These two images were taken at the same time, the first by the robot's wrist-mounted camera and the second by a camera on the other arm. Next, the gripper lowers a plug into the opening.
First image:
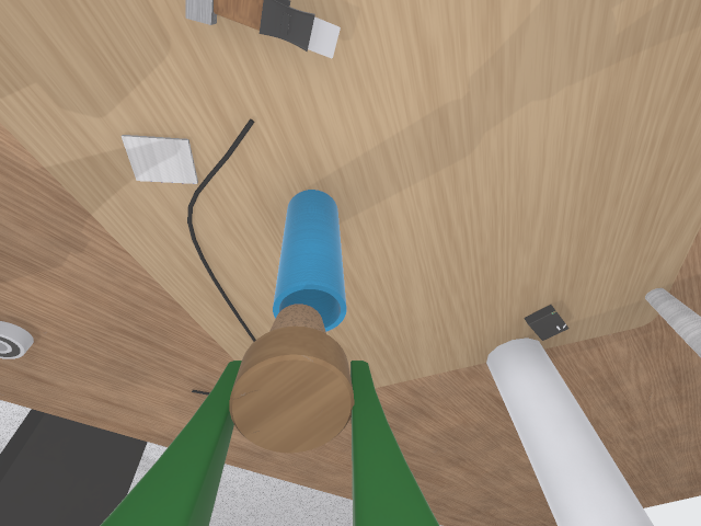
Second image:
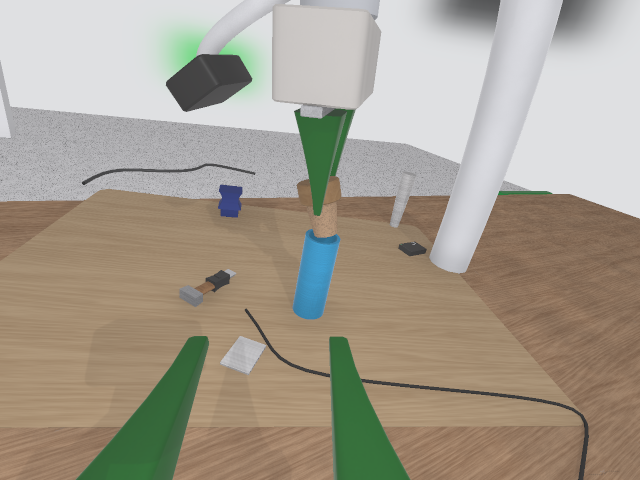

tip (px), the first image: (298, 325)
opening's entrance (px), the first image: (310, 311)
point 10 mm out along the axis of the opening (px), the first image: (309, 329)
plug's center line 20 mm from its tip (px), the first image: (296, 354)
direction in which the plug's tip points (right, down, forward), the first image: [-0.11, -0.35, 0.93]
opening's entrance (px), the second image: (323, 236)
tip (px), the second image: (326, 233)
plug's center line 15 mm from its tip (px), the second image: (323, 216)
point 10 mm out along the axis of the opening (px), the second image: (325, 226)
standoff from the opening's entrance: 5.6 mm
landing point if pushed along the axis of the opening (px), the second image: (324, 239)
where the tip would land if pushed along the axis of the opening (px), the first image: (299, 315)

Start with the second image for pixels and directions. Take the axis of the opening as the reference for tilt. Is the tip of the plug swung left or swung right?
It's swung right.

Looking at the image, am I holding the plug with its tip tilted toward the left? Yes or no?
No

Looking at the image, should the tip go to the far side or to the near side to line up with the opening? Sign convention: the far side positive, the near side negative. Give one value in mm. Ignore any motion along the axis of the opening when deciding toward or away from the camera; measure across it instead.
4.9

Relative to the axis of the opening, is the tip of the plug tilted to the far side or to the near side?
near side

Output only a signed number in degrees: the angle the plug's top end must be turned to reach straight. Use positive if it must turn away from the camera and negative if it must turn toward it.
-4
